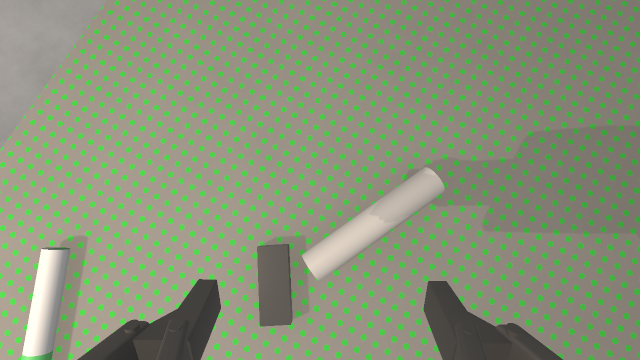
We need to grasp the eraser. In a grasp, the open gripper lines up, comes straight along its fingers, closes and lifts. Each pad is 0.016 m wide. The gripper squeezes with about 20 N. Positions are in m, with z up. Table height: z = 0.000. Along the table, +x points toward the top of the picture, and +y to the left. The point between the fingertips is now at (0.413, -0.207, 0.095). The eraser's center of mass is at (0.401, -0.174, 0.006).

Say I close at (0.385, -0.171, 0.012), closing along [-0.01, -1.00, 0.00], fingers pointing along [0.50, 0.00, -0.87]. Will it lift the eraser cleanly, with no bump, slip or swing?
Yes
